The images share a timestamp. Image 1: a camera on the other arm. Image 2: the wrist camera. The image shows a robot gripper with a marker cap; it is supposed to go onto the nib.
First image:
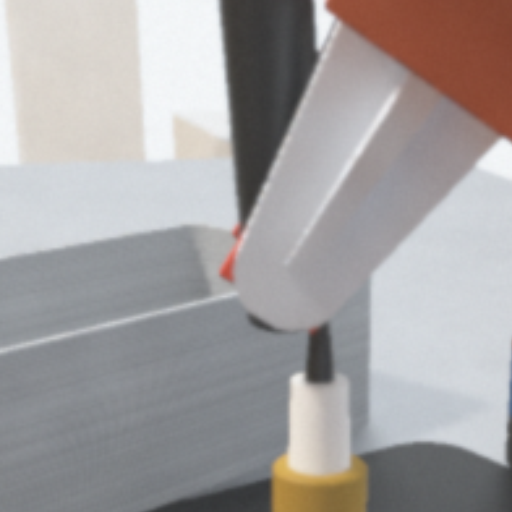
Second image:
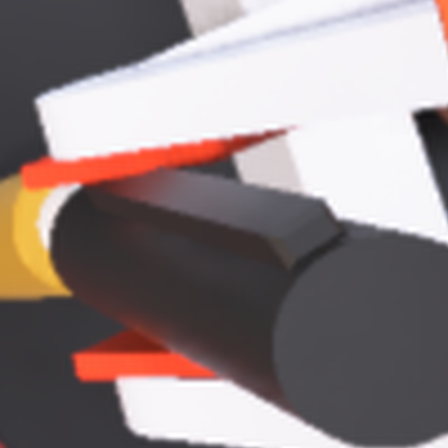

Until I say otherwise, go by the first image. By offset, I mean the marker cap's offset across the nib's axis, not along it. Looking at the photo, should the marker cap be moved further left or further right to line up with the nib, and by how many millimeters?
Further right, 4.4 mm
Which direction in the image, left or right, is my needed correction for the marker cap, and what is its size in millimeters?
Right, 4.4 mm
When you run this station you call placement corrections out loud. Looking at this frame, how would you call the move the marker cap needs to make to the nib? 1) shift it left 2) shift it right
2
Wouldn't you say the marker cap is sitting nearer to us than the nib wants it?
Yes
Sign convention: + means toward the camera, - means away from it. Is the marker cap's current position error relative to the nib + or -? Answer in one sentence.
The error is +.
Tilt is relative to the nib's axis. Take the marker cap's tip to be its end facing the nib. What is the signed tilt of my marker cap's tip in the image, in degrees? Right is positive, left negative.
3°
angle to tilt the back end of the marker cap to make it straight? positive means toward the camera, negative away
-9°
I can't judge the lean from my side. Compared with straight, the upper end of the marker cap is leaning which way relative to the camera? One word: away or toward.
toward
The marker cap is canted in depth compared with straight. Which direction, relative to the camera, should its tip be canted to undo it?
Toward the camera
